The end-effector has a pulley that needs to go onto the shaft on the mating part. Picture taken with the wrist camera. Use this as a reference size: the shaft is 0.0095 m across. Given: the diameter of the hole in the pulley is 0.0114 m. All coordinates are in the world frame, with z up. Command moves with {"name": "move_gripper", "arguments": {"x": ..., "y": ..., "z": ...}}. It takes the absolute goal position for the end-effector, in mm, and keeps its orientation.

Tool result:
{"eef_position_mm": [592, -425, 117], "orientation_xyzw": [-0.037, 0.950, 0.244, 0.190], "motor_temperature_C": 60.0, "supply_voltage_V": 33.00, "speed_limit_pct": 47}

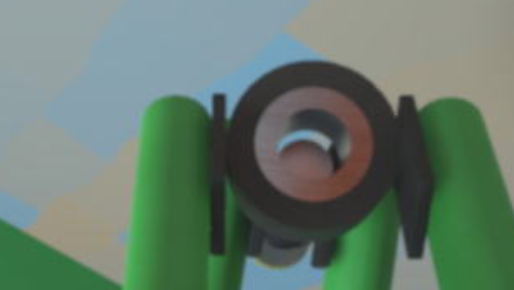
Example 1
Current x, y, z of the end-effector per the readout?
[592, -425, 117]
